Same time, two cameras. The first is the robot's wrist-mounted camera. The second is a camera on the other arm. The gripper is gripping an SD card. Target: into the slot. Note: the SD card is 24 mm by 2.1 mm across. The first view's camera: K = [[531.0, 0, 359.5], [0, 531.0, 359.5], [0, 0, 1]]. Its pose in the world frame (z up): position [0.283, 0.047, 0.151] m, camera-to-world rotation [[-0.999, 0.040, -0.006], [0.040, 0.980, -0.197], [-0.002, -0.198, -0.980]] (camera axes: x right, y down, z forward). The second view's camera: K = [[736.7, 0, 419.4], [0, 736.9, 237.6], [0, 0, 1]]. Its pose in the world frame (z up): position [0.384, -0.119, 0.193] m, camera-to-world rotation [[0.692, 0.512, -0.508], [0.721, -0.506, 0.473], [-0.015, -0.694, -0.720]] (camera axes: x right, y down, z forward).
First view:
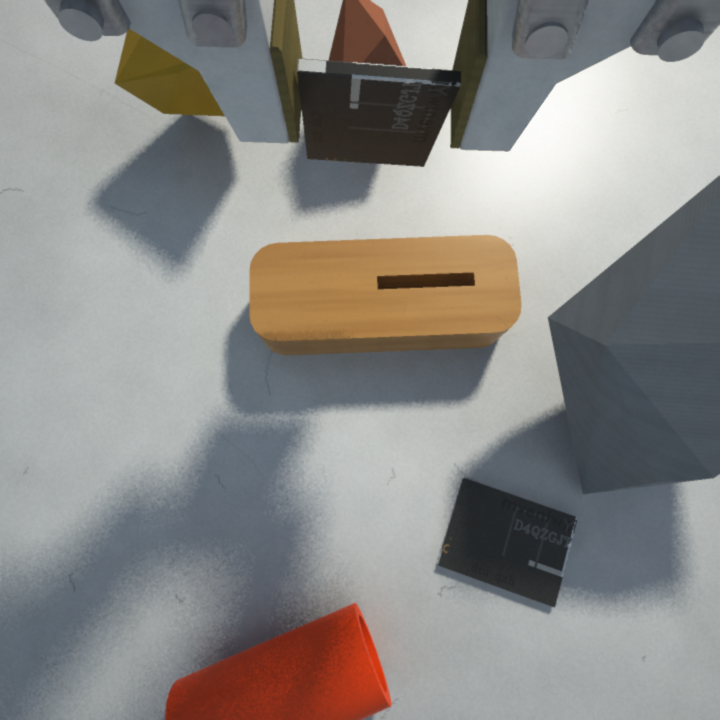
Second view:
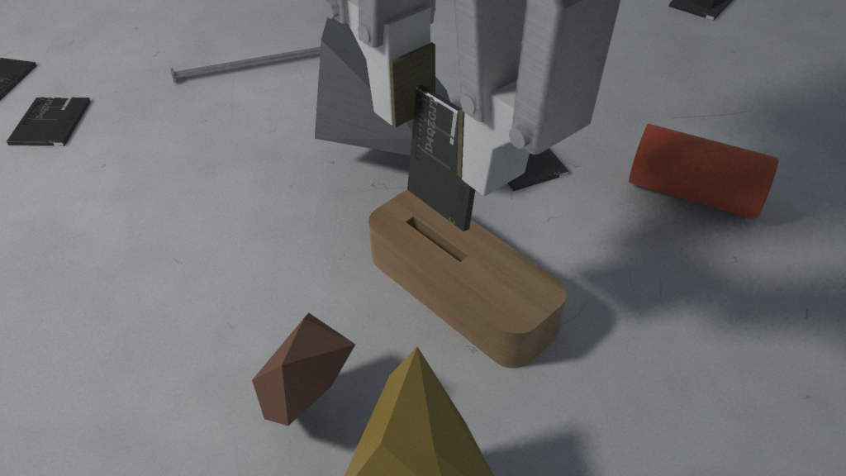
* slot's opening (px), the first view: [425, 280]
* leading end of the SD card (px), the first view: [366, 158]
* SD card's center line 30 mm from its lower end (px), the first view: [379, 78]
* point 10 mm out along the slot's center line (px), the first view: [430, 266]
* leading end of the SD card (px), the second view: [437, 209]
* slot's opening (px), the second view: [436, 238]
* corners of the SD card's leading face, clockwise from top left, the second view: [407, 190], [412, 187], [469, 229], [463, 232]
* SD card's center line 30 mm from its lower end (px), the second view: [448, 111]
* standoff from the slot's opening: 33.9 mm
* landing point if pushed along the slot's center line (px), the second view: [437, 288]
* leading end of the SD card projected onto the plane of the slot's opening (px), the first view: [364, 230]

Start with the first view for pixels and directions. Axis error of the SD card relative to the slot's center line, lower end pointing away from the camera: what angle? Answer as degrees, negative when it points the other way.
9.7

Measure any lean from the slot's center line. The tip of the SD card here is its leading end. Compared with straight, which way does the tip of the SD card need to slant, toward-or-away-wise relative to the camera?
Toward the camera

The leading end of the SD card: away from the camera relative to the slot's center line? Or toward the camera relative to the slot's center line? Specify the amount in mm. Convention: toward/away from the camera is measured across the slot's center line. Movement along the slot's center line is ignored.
away, 11.4 mm

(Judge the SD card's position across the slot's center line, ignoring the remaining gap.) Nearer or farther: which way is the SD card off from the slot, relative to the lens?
Farther

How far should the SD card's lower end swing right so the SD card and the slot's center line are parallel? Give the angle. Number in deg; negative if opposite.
4.7

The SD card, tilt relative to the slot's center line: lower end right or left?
left

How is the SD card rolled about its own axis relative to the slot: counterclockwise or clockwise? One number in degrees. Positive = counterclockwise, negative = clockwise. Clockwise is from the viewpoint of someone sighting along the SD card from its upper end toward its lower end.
-4.8

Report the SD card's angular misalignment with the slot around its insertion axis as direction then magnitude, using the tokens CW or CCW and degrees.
CW 4.8
